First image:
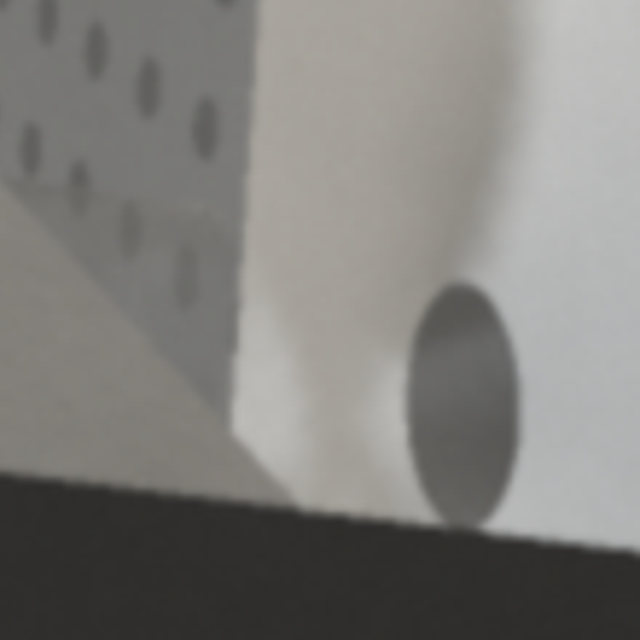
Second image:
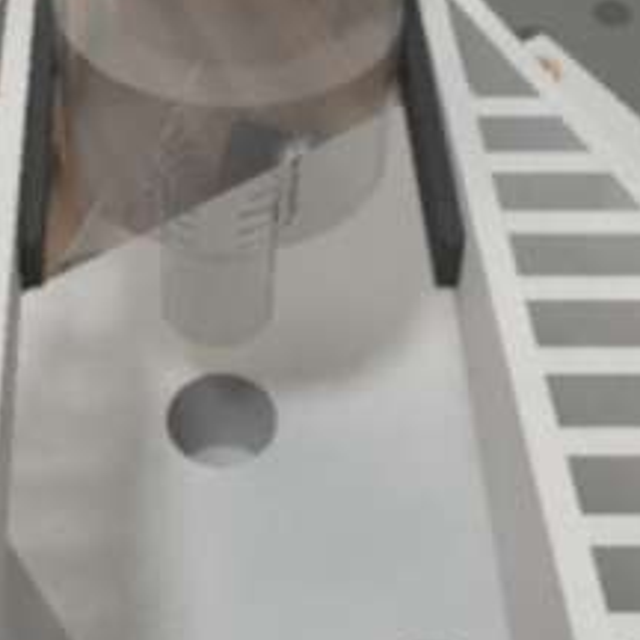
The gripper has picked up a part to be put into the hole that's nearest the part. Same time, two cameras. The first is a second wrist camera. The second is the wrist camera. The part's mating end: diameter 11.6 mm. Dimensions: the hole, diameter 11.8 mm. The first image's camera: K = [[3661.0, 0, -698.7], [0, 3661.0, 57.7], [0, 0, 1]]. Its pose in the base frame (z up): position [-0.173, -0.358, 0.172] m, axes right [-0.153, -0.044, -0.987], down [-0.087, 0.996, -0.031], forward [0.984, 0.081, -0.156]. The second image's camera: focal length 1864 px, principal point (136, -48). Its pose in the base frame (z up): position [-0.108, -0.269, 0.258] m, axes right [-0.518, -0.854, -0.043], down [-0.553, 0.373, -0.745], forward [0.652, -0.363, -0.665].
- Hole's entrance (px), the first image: (461, 406)
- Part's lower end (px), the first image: (194, 323)
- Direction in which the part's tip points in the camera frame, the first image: [0.99, 0.13, 0.09]
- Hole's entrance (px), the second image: (221, 419)
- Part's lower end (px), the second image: (216, 307)
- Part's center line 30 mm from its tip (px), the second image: (224, 85)
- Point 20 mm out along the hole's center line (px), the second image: (219, 302)
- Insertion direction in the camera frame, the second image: [0.04, 0.75, 0.67]
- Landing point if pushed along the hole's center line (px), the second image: (218, 372)
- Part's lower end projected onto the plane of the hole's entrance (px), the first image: (416, 328)

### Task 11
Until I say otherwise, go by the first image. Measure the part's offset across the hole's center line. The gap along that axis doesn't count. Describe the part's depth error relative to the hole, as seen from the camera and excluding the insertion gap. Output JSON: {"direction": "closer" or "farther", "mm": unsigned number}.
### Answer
{"direction": "farther", "mm": 4.6}

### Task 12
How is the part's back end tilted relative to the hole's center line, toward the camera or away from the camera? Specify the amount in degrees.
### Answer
Away, 3 degrees

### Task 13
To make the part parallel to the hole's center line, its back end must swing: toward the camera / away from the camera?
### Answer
Toward

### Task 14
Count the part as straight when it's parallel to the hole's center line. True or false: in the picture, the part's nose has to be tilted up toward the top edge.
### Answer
True

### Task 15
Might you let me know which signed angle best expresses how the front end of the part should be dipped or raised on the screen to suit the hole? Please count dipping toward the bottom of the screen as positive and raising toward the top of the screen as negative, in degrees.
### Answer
-6°
